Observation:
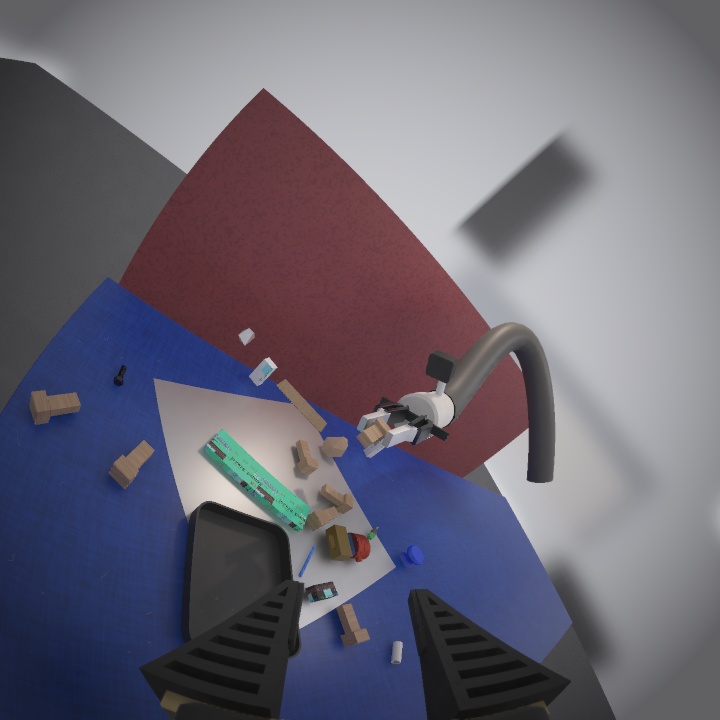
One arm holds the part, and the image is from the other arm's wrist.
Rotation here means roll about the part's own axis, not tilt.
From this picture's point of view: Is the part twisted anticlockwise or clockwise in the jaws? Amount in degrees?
25° clockwise

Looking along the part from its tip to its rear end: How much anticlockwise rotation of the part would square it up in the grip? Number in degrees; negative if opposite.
25

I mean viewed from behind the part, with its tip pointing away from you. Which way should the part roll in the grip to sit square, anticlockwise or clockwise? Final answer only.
clockwise

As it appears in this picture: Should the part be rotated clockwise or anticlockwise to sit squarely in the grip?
anticlockwise
